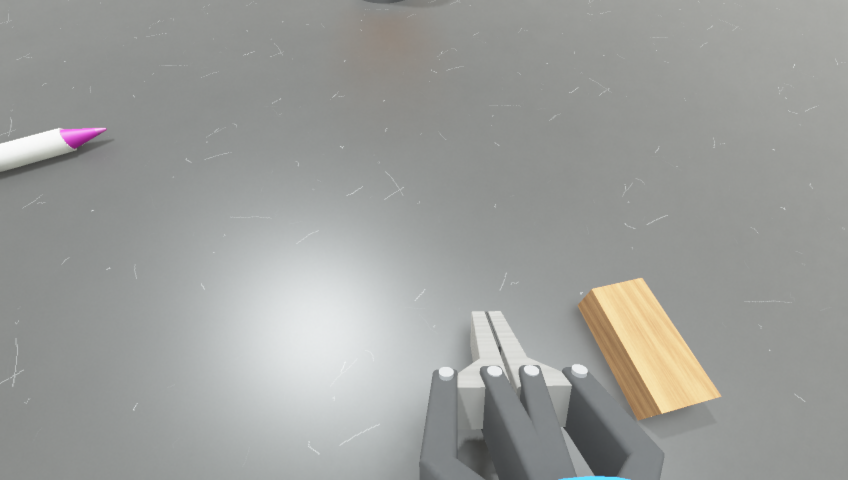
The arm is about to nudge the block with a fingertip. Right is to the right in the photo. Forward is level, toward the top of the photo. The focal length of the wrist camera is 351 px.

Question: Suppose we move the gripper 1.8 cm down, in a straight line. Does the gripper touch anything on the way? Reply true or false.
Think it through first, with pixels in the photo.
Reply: Path of the gripper's tip: (485, 328) to (479, 342)
Height above the table: 0.8 cm to -1.0 cm
After 0.3 cm, a finger hits the table at (470, 346).
Answer: true

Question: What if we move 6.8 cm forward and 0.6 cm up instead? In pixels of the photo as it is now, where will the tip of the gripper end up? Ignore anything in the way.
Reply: (474, 201)

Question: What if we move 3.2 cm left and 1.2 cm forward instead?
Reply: (412, 301)

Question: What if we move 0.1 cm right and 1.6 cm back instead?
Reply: (491, 366)
